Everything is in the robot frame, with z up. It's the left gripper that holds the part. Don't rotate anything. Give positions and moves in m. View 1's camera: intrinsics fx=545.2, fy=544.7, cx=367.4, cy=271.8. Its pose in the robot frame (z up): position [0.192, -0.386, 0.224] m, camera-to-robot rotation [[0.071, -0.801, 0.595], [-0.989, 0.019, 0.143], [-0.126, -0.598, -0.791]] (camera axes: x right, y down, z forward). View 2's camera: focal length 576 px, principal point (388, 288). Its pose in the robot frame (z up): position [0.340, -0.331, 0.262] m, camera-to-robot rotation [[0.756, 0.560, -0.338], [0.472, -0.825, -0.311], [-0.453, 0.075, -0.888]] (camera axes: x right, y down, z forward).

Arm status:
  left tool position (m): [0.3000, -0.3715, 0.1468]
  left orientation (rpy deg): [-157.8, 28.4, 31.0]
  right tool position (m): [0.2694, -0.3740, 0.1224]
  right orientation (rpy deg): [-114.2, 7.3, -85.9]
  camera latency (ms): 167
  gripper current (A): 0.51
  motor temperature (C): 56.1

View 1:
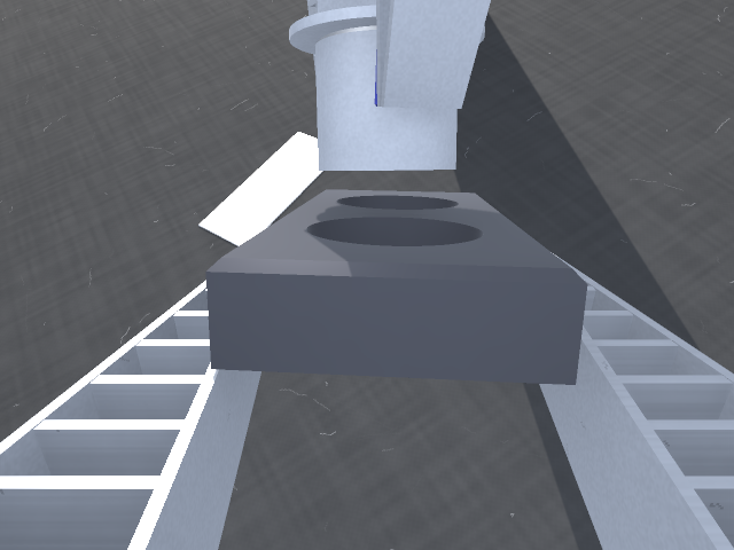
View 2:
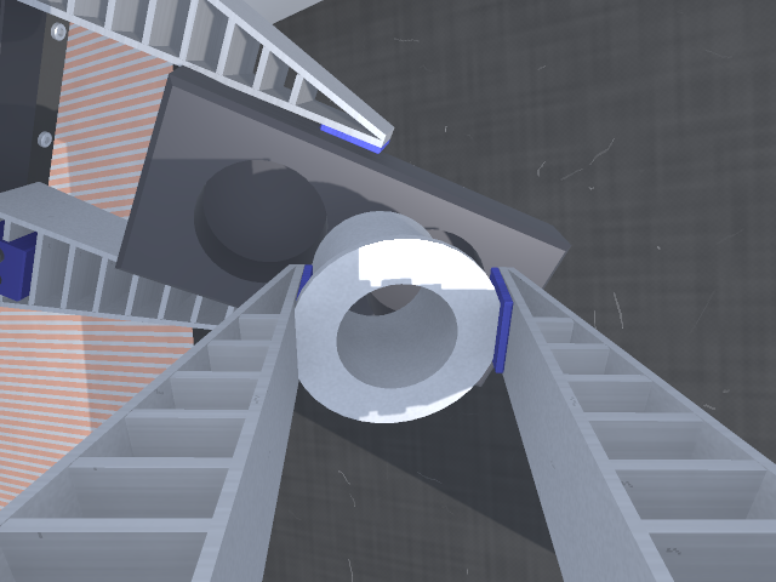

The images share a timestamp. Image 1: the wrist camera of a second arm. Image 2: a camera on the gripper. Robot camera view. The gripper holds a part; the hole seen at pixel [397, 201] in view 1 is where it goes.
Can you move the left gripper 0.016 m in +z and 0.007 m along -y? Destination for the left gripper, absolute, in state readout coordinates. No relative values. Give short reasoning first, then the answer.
Now at [0.3000, -0.3715, 0.1468]
Move by [0.0000, -0.0070, 0.0160]
x: 0.3000 + 0.0000 = 0.3000
y: -0.3715 - 0.0070 = -0.3785
z: 0.1468 + 0.0160 = 0.1628
Answer: [0.3000, -0.3785, 0.1628]
